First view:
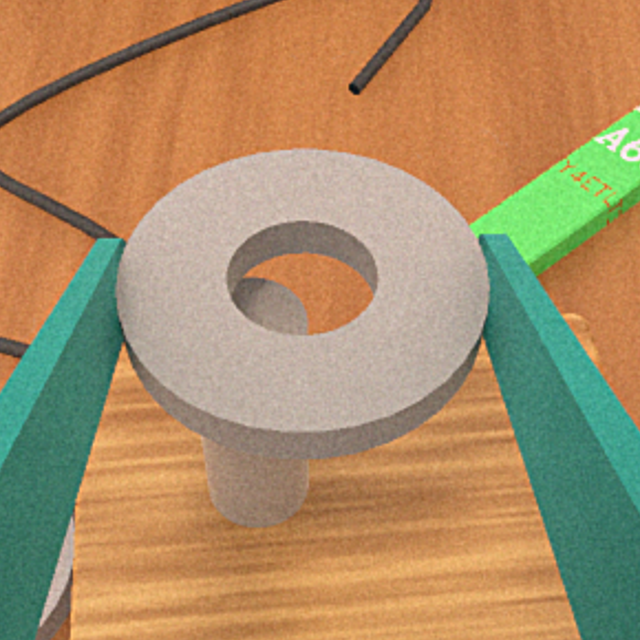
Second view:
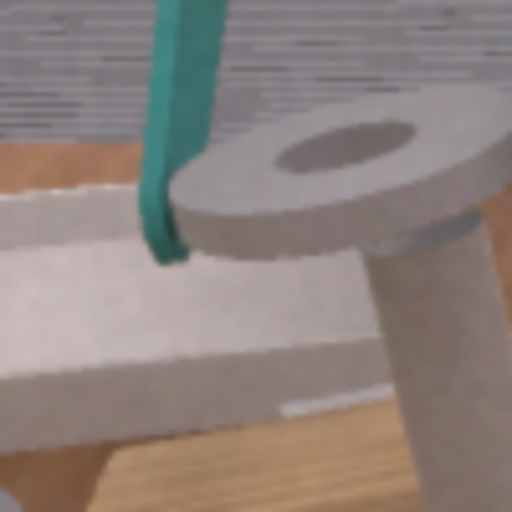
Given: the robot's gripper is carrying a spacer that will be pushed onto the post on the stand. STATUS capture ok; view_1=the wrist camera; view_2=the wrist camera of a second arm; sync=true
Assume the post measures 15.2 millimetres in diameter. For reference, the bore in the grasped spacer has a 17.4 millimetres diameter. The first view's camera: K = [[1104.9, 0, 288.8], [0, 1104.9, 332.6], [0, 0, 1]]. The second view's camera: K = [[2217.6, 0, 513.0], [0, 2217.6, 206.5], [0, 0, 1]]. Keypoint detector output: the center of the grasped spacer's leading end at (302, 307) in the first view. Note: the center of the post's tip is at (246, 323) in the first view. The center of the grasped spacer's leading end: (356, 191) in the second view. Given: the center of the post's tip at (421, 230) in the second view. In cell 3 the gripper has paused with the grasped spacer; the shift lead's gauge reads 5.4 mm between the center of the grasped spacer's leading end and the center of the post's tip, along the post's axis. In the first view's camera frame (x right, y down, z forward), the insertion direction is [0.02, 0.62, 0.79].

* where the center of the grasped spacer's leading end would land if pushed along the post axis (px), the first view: (302, 335)

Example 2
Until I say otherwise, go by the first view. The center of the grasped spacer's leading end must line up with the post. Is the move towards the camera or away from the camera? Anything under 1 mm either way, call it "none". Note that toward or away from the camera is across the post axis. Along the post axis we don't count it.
away
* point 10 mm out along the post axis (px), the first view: (242, 269)
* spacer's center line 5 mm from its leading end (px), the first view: (302, 279)
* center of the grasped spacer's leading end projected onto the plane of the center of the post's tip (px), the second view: (366, 233)

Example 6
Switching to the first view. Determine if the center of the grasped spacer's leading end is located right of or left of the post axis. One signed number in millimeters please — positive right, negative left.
6.8

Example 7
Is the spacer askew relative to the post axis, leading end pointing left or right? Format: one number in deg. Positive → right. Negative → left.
0
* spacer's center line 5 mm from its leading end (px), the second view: (346, 151)
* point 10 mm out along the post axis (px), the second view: (402, 150)
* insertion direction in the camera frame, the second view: [0.21, 0.93, 0.31]

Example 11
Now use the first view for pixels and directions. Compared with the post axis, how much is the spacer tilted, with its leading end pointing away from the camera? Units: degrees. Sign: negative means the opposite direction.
0

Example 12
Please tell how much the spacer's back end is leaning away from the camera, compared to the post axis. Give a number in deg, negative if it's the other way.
0
